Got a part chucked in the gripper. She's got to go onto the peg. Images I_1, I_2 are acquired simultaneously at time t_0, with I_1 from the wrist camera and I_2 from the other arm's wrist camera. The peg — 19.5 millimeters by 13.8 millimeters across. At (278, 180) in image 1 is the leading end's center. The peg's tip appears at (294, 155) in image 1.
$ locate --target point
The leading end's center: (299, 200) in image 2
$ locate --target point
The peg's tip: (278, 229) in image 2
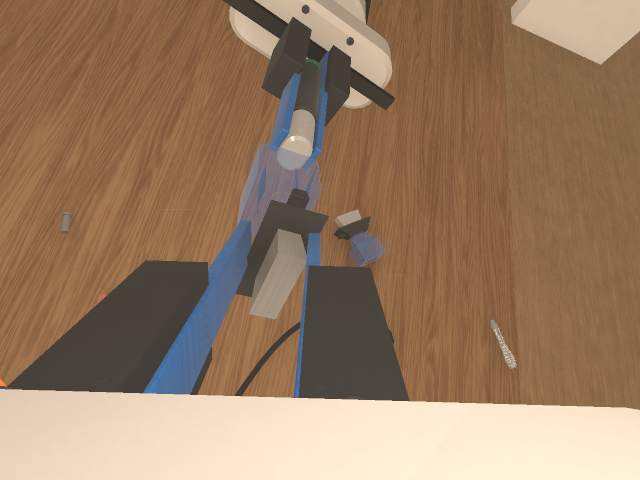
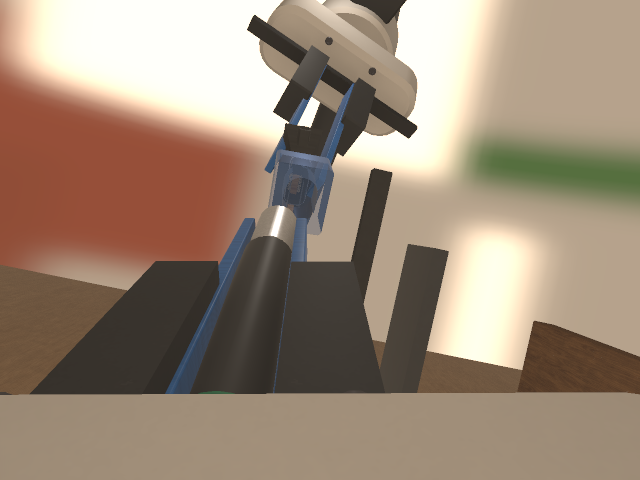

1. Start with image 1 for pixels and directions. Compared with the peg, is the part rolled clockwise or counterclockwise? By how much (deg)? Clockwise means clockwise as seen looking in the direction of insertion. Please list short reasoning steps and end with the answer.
Across its leading end, its midline runs from (249, 171) to (305, 188)
Matched to the peg, that would run from (251, 167) to (303, 192)
So it's rolled about 11° counterclockwise
Final answer: counterclockwise, 11°
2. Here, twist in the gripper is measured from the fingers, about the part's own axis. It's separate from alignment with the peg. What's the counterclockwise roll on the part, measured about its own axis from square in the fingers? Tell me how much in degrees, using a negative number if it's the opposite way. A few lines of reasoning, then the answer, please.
Across its leading end, its midline runs from (249, 171) to (305, 188)
Square in the fingers, that would run from (248, 180) to (307, 180)
So it's rolled about 21° clockwise
Final answer: -21
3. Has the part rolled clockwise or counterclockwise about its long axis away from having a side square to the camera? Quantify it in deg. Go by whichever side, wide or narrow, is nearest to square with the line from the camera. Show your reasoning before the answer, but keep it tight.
Across its leading end, its midline runs from (249, 171) to (305, 188)
Square to the camera, that would run from (248, 179) to (307, 181)
So it's rolled about 18° clockwise
Final answer: clockwise, 18°
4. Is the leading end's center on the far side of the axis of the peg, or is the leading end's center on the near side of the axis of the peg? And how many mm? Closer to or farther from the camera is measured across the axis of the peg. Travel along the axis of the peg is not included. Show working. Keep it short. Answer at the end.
Image 1: leading end at (278, 180), peg at (294, 155)
Image 2: leading end at (299, 200), peg at (278, 229)
Let g be the gap along the axis, d the offset away from image 1's camera, and s the offset to the right in image 1
s ≈ -5.0 mm
In image 1 it looks 11.3 mm out along the axis: 0.51 g + 0.86 d + 0.02 s = 11.3
In image 2 it looks 14.3 mm out along the axis: 0.39 g - 0.92 d + 0.11 s = 14.3
Solving: g = 28.9 mm, d = -3.9 mm
Final answer: near side, 3.9 mm
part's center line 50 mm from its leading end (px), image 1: (277, 266)
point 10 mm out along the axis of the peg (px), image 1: (292, 166)
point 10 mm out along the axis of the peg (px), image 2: (281, 219)
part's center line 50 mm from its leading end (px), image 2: (296, 166)
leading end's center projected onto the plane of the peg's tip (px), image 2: (295, 225)
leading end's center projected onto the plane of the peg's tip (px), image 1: (285, 145)
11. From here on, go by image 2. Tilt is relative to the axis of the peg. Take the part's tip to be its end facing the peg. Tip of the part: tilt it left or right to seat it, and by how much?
Left by 6°
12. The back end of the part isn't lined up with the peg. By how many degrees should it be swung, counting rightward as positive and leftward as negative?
+6°
